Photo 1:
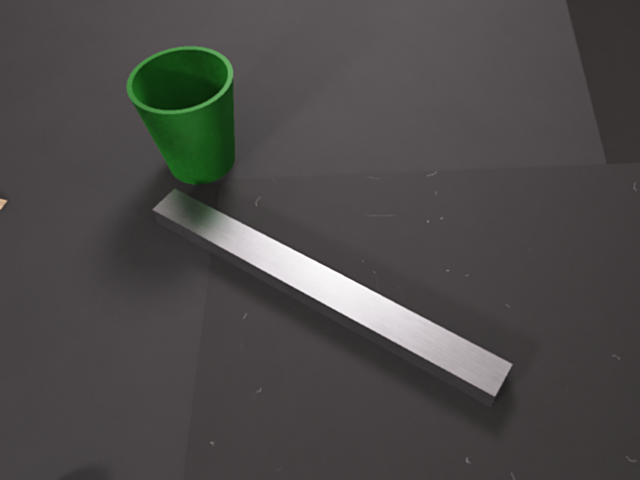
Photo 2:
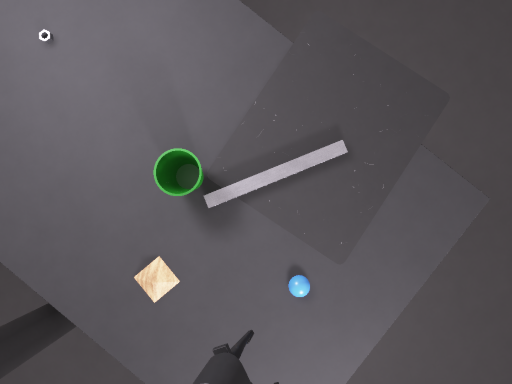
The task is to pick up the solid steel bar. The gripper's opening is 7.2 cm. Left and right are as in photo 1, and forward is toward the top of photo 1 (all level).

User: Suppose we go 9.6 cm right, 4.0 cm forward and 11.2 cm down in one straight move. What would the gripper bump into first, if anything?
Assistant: Nothing
